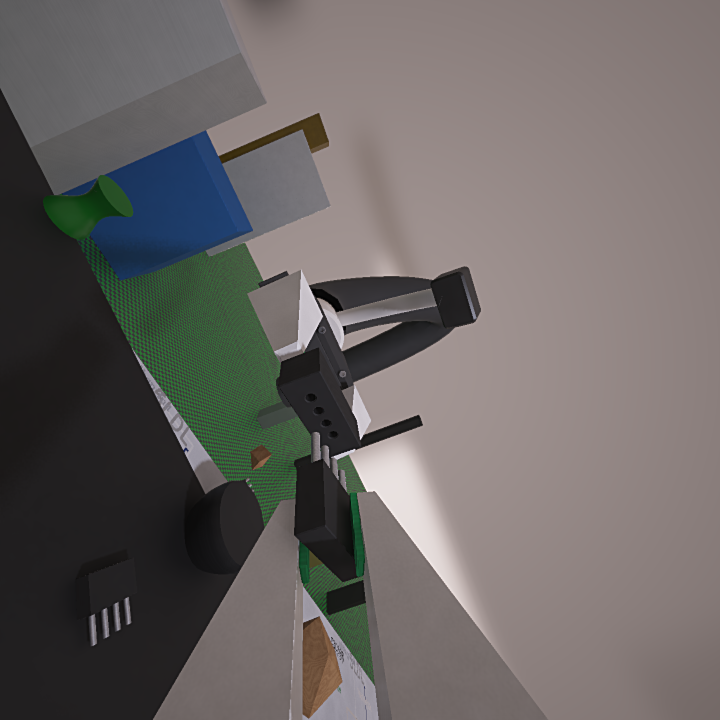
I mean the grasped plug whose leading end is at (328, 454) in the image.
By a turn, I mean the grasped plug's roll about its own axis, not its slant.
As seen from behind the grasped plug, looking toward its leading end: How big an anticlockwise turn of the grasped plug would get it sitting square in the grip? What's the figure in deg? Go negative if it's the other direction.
-22

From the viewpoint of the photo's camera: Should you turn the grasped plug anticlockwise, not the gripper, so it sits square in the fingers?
No
